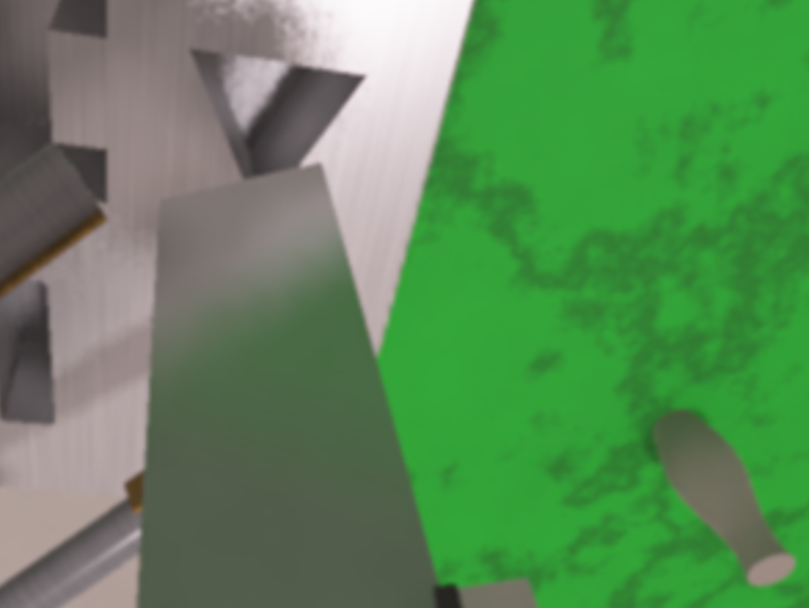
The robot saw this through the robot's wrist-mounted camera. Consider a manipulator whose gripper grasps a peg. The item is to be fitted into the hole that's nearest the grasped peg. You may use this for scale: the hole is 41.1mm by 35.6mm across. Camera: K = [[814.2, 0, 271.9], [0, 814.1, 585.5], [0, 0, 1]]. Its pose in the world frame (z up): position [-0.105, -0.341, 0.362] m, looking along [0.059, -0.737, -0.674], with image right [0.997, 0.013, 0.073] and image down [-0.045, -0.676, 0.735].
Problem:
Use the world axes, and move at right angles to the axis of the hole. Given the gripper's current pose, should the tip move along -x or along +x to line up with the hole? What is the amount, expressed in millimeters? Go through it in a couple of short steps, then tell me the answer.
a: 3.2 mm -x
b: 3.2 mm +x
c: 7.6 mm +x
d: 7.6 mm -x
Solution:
Move right ≈ 8.9 mm, along [0.98, 0.17, 0.00]
Move to the far side ≈ -6.5 mm, along [0.17, -0.98, 0.00]
x: 8.9 × 0.98 + -6.5 × 0.17 = 7.6 mm
So: c

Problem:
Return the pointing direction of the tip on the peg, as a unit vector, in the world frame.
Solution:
[0.00, 0.01, -1.00]

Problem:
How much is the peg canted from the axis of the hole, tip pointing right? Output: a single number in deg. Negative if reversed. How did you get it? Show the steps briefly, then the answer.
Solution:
Tip at [249, 225]
50 mm back along its center line: [264, 356]
If it were straight, that would be at [265, 354]
The difference has a component of 1.6 px left
At about 5.9 px/mm, that's 1.6 / 5.9 = 0.3 mm
Its tail end leans asin(0.3 / 50) = 0° that way
So: 0

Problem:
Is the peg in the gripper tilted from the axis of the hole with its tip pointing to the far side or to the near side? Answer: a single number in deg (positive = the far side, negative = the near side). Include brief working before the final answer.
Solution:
If it were straight, the peg would be seen about 24° from end-on
It's seen about 24° from end-on
Its tail end leans 24 - 24 = 0°
So: 0

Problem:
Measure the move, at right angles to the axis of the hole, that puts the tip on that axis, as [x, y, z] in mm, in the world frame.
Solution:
[7.6, 7.9, 0.0]

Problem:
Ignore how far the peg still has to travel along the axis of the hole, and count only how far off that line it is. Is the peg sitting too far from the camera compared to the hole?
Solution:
Yes

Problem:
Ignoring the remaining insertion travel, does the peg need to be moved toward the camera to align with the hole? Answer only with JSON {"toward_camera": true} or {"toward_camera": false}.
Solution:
{"toward_camera": true}

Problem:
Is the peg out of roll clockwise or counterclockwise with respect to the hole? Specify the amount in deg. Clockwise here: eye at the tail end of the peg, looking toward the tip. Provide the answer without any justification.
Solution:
20° counterclockwise

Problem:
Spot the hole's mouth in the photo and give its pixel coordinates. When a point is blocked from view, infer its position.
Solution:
[272, 119]

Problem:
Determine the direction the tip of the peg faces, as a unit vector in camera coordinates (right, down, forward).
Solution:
[-0.07, -0.74, 0.67]

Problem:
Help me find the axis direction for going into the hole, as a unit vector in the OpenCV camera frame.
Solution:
[-0.07, -0.74, 0.67]

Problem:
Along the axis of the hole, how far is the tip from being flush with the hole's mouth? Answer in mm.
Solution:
39.1 mm

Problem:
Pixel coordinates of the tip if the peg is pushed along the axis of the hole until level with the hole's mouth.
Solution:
[241, 155]
